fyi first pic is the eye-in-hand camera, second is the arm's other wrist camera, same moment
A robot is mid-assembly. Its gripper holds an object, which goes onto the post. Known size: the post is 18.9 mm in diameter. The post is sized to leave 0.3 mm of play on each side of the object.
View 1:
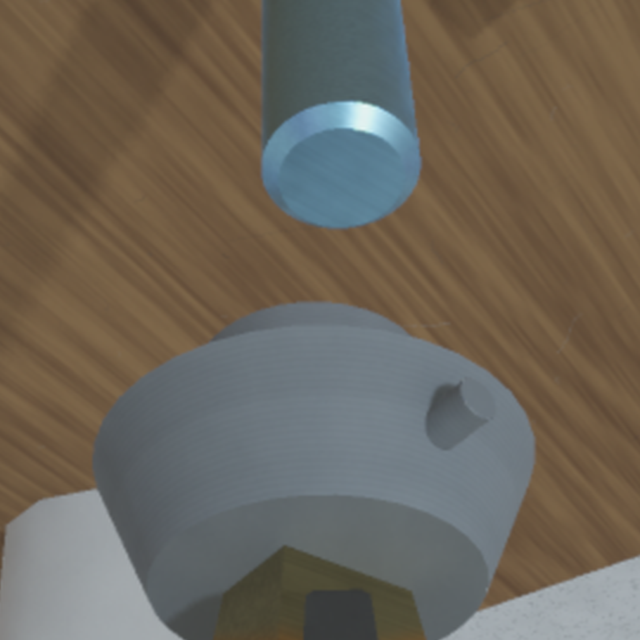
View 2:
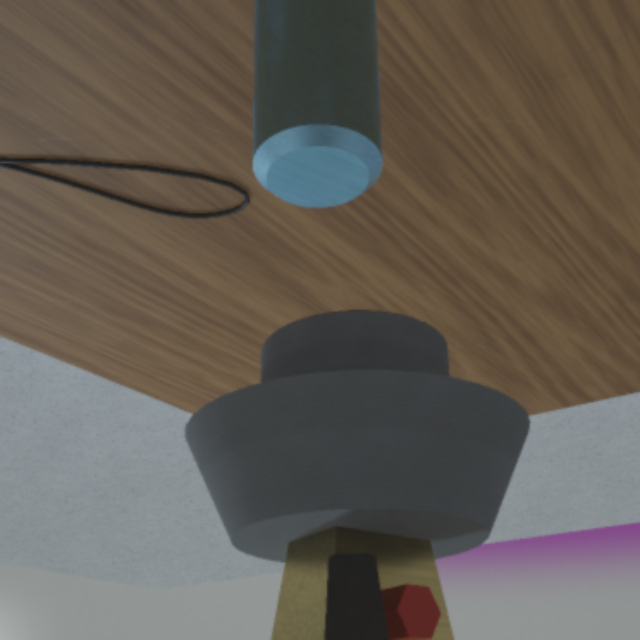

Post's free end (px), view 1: (341, 179)
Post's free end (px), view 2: (317, 178)
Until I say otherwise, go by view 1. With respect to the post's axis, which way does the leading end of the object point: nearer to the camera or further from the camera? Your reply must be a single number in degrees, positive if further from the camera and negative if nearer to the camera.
-1
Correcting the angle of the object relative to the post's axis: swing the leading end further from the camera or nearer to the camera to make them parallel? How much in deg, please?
Further, 1°
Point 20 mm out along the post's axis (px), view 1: (349, 300)
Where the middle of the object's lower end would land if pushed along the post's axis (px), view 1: (304, 199)
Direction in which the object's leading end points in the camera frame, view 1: [-0.02, -0.79, 0.61]
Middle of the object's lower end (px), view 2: (353, 352)
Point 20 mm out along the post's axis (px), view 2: (320, 302)
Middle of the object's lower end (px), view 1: (310, 381)
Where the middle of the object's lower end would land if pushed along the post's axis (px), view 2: (348, 166)
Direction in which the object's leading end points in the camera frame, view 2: [-0.02, -0.94, 0.33]
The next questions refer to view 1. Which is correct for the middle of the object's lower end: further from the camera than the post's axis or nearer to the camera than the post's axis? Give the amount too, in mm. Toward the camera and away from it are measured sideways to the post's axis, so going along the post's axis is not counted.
Further, 2.7 mm
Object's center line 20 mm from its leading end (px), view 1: (316, 542)
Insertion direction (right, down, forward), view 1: [-0.02, -0.78, 0.62]
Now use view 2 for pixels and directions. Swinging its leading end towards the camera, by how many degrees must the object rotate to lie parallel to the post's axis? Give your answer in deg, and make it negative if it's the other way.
1
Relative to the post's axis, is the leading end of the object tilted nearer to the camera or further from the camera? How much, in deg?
Further, 1°
